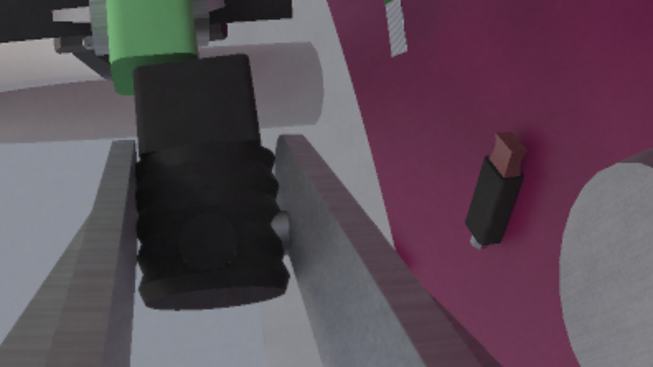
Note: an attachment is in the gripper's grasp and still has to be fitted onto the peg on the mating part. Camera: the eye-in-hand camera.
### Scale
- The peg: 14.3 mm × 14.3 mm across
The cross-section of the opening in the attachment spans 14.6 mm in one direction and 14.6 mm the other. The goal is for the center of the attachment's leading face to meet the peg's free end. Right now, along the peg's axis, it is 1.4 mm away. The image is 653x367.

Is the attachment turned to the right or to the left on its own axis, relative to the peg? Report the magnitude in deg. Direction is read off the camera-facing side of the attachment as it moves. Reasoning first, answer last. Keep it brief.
Across its leading end, its midline runs from (139, 91) to (249, 77)
Matched to the peg, that would run from (139, 88) to (249, 80)
So it's rolled about 6° to the left
So: left, 6 deg

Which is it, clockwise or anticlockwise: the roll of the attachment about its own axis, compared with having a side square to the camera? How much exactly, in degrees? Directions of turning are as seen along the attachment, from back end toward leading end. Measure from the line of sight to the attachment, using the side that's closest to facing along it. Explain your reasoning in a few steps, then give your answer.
Across its leading end, its midline runs from (139, 91) to (249, 77)
Square to the camera, that would run from (139, 90) to (249, 78)
So it's rolled about 2° anticlockwise
So: anticlockwise, 2 deg

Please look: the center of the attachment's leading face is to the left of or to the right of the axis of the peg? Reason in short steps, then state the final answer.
Leading end at (194, 84), peg at (155, 75)
Gap along the axis ≈ 1.4 mm
Pushed straight on, it lands at (193, 76)
Its miss has a component of 37.6 px to the right
Scale that way ≈ 5.97 px/mm
Offset = 37.6 / 5.97 = 6.3 mm
So: right

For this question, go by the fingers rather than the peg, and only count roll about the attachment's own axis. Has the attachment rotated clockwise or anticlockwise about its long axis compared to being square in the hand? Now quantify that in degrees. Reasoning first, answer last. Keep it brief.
Across its leading end, its midline runs from (139, 91) to (249, 77)
Square in the fingers, that would run from (139, 88) to (249, 80)
So it's rolled about 6° anticlockwise
So: anticlockwise, 6 deg

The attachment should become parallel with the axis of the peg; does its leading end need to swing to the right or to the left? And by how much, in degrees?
0 deg

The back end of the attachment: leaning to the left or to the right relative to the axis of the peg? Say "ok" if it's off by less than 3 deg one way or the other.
ok
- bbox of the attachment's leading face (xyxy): [130, 51, 249, 112]
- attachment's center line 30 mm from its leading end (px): (212, 260)
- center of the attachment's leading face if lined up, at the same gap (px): (156, 82)
